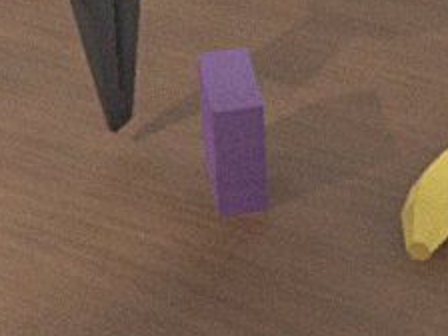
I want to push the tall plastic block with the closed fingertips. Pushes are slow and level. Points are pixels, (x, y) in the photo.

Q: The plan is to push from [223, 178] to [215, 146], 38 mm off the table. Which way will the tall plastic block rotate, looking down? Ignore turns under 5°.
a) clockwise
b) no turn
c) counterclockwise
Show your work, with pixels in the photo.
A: In the photo, it goes mostly up.
The center of mass is at [232, 132]. Projected to the push's height, it's at [232, 120].
The push's line passes left of the center of mass.
Pushing up, left of the center of mass, turns it clockwise.
Answer: a
